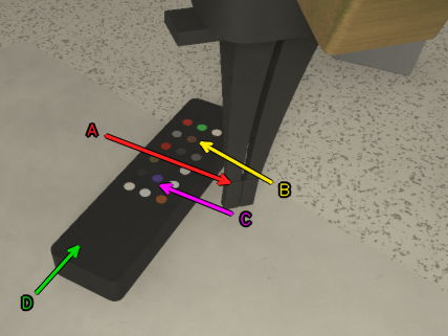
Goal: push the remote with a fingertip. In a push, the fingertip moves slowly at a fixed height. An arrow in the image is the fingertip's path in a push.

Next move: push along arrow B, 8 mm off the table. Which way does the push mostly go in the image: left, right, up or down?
left

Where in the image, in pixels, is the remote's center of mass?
(160, 186)

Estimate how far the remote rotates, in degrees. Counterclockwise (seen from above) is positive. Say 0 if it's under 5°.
18
